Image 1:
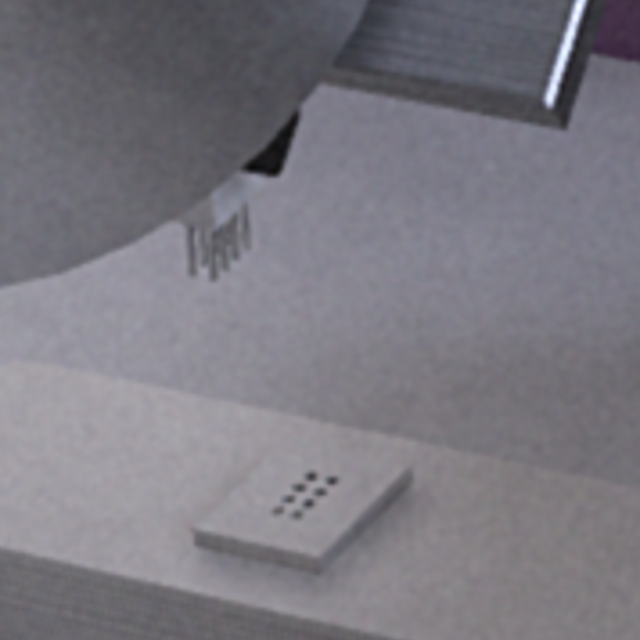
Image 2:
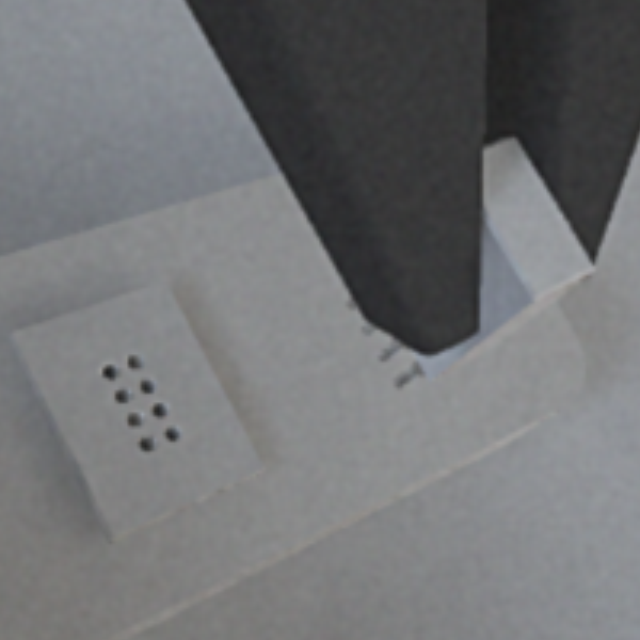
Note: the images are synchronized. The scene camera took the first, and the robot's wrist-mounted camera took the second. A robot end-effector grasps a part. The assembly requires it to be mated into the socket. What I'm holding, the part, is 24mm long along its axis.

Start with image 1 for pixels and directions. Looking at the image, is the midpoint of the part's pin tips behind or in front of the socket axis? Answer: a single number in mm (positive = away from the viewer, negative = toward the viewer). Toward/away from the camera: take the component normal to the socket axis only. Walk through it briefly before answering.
Image 1: tip at (219, 261), socket at (303, 495)
Image 2: tip at (387, 337), socket at (141, 402)
Let g be the gap along the axis, d the offset away from image 1's camera, and s the offset to the right in image 1
s ≈ -6.1 mm
In image 1 it looks 26.2 mm out along the axis: 0.86 g + 0.51 d = 26.2
In image 2 it looks 12.7 mm across the axis (right is positive): 1.0 d + 0.08 s = 12.7
Solving: g = 22.6 mm, d = 13.2 mm
Final answer: 13.2
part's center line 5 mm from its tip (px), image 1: (216, 220)
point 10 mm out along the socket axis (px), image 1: (294, 416)
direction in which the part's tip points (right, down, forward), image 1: [0.00, 0.83, 0.55]
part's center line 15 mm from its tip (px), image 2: (467, 266)
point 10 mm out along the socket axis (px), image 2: (172, 363)
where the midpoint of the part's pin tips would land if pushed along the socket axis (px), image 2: (290, 425)
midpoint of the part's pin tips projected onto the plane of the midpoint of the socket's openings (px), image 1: (241, 441)
